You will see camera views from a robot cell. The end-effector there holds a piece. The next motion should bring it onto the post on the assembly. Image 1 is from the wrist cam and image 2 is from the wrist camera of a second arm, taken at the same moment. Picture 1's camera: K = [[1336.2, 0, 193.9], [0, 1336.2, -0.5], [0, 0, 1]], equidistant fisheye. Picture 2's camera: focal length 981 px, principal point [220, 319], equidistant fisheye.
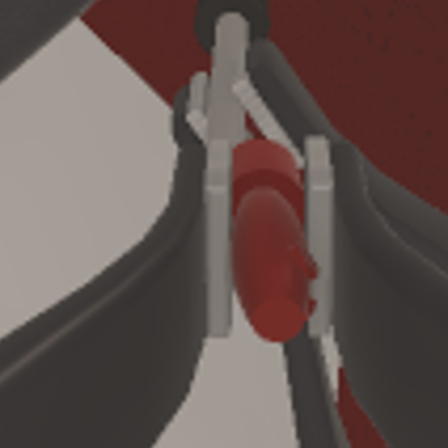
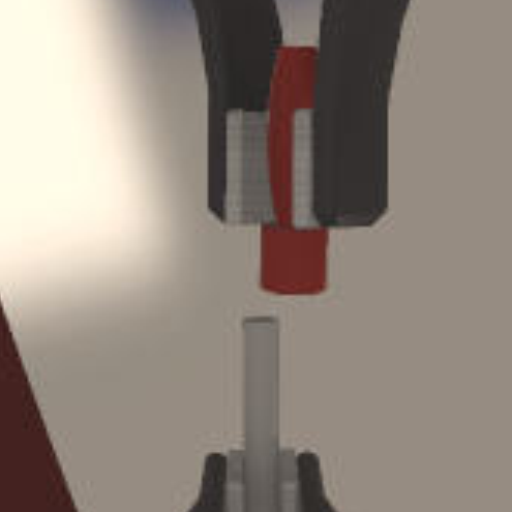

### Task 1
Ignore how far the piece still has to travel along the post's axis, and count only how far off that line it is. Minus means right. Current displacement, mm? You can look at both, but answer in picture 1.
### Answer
-4.3 mm
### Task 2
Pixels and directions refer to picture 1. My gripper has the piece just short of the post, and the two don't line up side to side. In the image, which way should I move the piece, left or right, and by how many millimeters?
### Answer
Left, 4.3 mm
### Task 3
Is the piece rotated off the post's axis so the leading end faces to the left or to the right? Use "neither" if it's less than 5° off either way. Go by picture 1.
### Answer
neither
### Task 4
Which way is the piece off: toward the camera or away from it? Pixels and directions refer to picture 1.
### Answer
Toward the camera, 1.9 mm.
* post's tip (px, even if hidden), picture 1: [222, 172]
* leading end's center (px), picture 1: [258, 174]
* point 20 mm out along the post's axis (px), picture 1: [218, 242]
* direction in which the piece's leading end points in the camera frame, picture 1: [-0.01, -0.30, 0.95]
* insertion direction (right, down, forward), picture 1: [0.04, -0.27, 0.96]
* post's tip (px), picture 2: [260, 319]
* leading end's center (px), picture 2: [293, 288]
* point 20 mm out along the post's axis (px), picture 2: [259, 180]
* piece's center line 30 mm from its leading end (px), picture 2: [297, 75]
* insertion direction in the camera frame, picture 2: [0.02, 0.98, 0.19]
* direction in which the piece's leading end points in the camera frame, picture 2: [-0.01, 0.97, 0.24]
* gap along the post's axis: 4.7 mm
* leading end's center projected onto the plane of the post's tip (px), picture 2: [293, 320]
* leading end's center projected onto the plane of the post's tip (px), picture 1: [258, 159]
